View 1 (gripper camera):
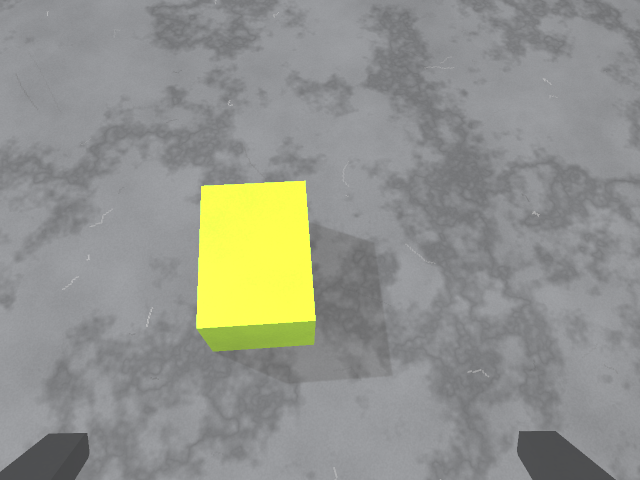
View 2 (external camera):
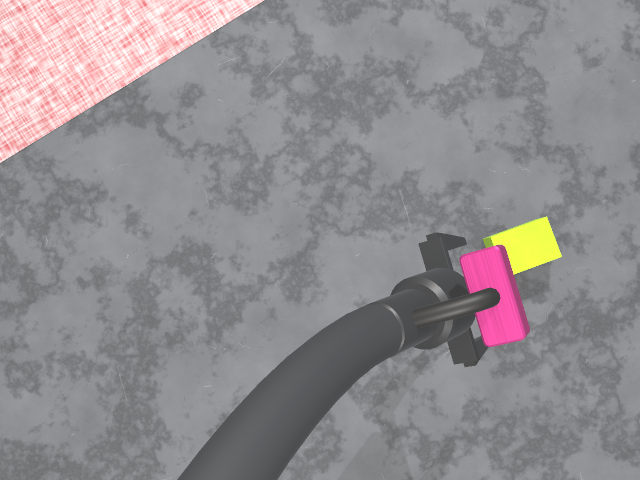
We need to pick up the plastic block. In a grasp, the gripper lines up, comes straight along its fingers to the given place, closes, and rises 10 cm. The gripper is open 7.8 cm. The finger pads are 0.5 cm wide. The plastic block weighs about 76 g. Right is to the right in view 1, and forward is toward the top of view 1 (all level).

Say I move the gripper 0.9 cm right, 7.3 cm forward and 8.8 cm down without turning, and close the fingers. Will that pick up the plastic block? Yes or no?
No

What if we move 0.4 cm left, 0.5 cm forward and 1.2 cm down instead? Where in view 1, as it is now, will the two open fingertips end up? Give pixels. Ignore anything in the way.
(97, 422) and (473, 421)

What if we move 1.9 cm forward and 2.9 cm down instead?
(149, 369) and (460, 369)

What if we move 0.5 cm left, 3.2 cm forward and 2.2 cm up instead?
(47, 228) and (509, 231)

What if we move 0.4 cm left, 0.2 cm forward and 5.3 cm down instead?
(153, 449) and (431, 447)

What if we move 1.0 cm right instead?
(142, 443) and (569, 441)

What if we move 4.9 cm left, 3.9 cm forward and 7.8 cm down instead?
(60, 337) and (280, 338)
